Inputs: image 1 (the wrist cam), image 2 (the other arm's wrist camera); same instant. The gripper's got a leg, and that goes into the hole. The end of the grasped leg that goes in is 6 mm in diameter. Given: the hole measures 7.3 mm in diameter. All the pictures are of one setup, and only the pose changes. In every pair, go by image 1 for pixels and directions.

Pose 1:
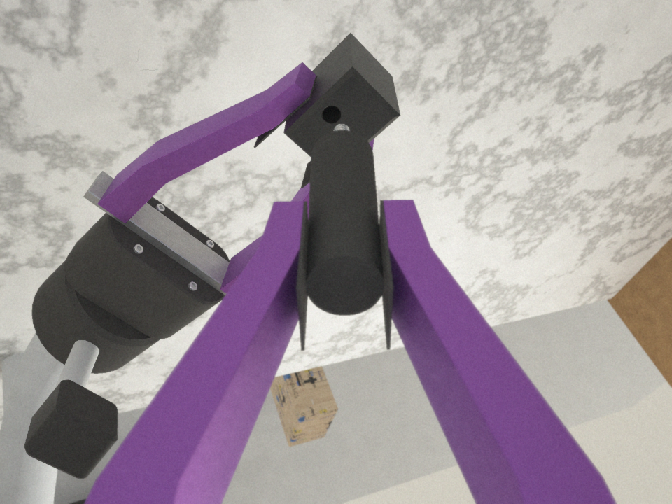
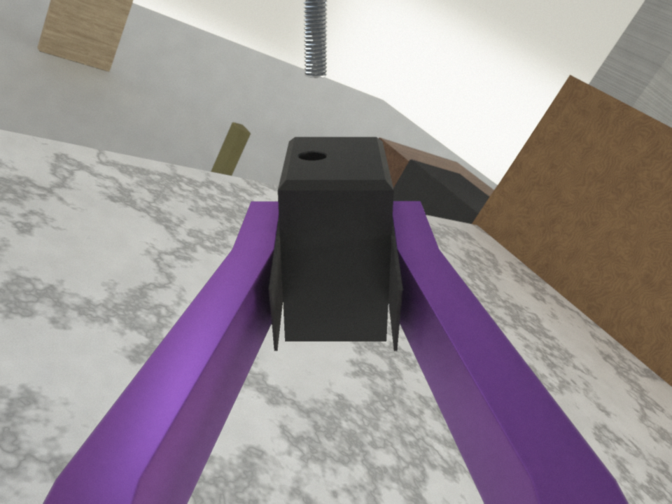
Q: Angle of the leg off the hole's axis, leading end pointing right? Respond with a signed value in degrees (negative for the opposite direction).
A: 0
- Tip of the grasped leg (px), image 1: (341, 130)
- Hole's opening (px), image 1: (331, 115)
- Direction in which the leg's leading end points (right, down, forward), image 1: [0.00, -0.60, 0.80]

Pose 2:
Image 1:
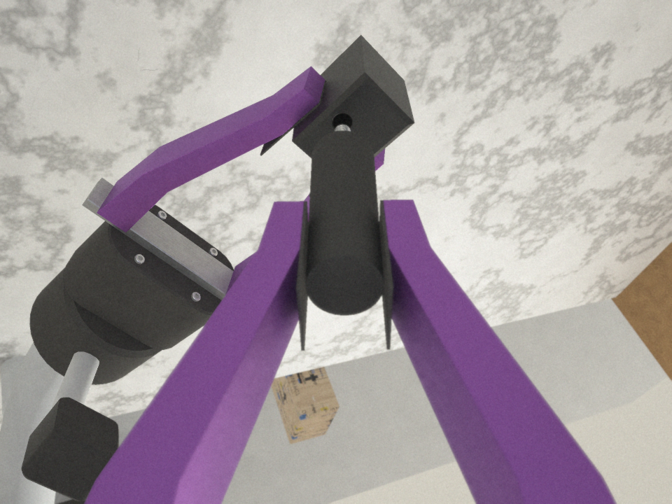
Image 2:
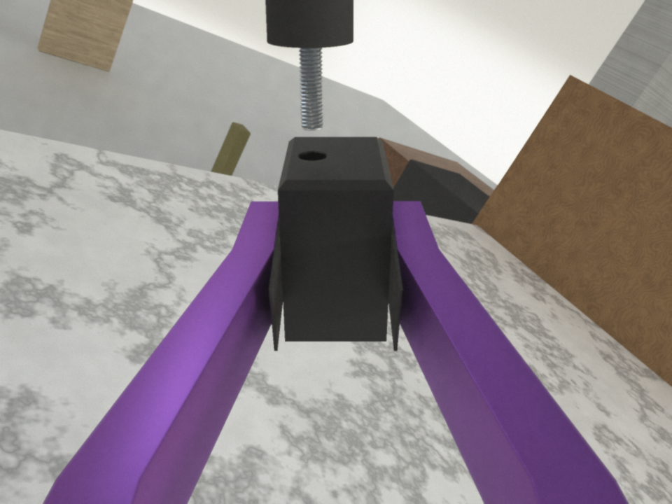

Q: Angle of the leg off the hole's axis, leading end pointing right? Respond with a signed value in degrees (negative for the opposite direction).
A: 0
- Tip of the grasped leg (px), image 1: (342, 131)
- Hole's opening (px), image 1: (342, 122)
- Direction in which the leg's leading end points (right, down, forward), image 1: [0.00, -0.60, 0.80]
